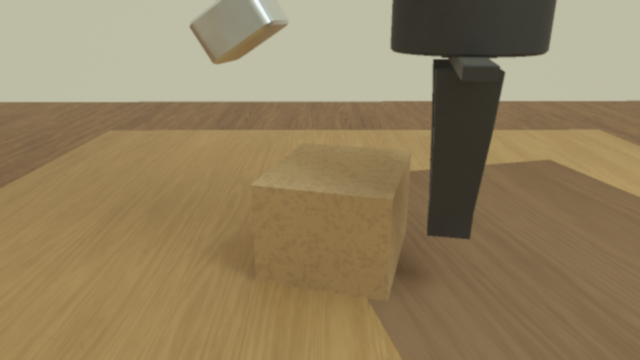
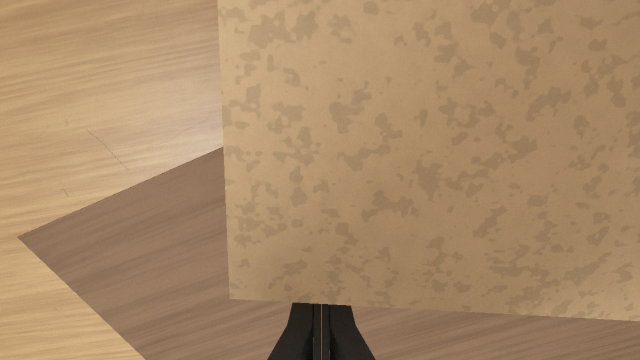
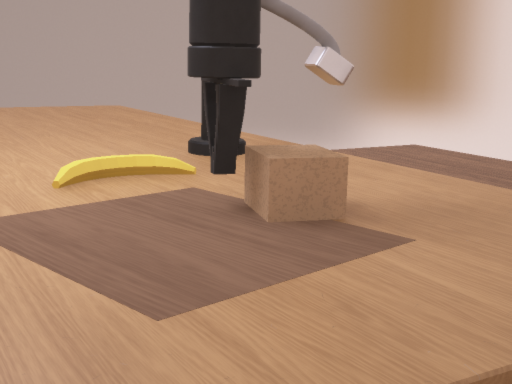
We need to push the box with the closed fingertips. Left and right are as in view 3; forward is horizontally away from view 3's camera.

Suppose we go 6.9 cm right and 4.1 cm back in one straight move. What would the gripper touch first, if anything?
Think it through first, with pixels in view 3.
Path of the gripper's tip: (223, 173) to (295, 182)
Height above the table: 3.5 cm to 3.5 cm
After 2.2 cm, a finger hits the box at (257, 152).
Answer: The box
